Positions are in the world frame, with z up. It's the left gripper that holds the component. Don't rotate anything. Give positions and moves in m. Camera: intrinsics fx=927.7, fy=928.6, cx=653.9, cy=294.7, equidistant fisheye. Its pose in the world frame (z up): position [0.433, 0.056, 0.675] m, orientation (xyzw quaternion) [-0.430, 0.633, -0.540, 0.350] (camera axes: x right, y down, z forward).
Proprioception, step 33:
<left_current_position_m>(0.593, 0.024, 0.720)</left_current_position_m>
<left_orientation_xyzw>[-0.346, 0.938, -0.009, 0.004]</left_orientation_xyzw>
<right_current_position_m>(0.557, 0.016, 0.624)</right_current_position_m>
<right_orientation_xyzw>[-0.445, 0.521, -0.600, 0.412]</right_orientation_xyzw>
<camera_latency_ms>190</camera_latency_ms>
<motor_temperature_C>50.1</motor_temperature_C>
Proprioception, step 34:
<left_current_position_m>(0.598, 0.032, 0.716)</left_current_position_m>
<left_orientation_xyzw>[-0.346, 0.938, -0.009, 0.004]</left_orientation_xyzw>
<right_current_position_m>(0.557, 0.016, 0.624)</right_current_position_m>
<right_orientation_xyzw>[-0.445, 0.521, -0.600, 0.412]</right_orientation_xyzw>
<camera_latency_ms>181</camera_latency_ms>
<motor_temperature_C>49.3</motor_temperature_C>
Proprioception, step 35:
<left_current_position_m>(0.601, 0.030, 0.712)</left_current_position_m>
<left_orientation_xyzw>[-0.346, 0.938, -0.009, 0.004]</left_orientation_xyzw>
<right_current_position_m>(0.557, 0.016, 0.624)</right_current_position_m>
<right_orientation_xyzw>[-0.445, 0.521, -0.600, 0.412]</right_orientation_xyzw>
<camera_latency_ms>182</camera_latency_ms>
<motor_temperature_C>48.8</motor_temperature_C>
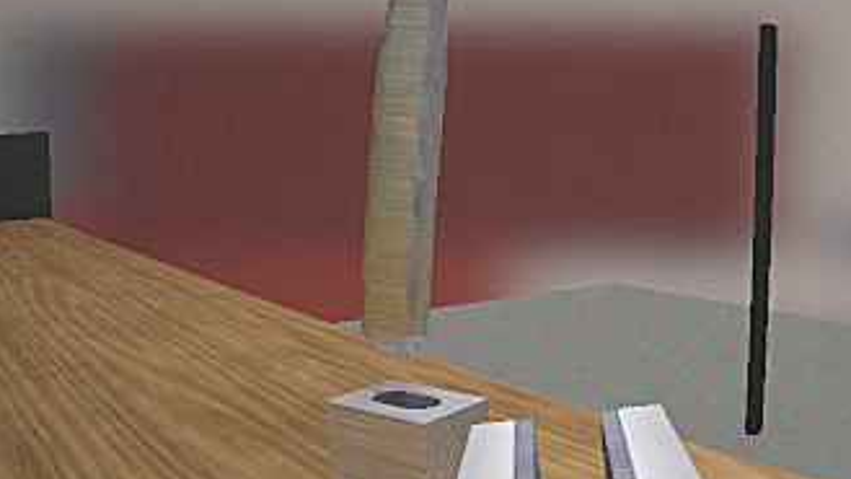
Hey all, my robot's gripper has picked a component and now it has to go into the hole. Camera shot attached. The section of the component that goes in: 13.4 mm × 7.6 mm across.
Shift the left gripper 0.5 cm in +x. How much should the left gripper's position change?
(0.005, 0.000, 0.000)
